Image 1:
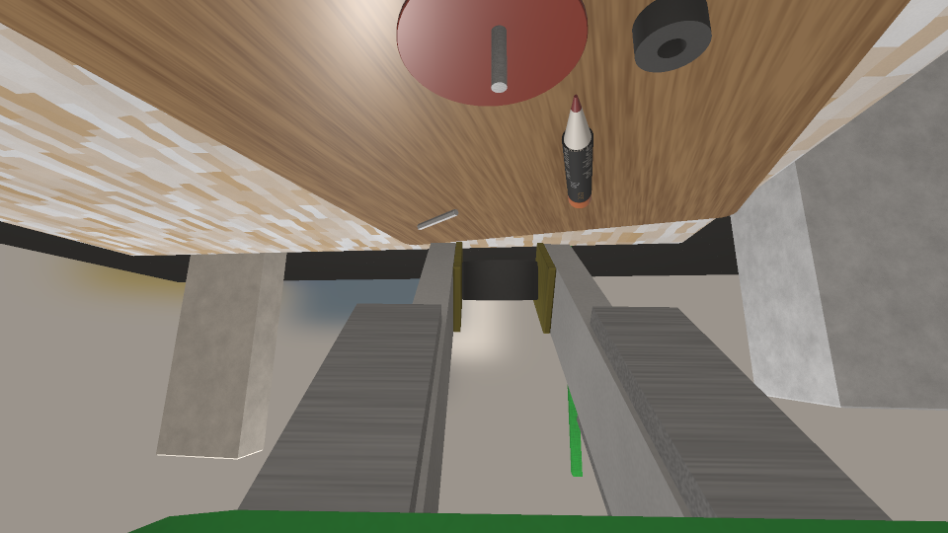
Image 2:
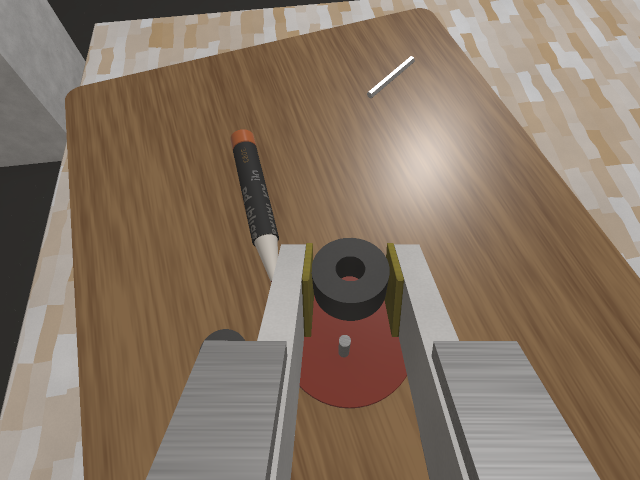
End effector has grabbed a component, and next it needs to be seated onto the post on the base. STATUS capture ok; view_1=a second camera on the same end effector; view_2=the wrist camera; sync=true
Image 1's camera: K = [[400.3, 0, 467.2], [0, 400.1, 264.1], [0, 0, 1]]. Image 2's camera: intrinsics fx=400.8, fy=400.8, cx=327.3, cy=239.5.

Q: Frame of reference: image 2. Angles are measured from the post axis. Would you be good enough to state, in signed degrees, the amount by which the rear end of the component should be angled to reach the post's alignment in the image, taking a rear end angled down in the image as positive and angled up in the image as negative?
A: +9.4°
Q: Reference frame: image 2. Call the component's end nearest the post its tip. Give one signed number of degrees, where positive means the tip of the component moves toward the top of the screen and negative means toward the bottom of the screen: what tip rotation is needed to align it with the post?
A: 9.4
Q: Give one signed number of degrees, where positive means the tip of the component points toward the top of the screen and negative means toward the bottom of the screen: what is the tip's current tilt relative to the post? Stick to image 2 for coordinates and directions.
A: -9.4
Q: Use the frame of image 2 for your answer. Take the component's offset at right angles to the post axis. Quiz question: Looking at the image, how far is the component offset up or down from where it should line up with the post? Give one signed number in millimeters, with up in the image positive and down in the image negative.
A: +2.0 mm
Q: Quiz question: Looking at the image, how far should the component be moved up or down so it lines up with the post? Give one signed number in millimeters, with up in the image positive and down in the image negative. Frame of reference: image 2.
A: -2.0 mm
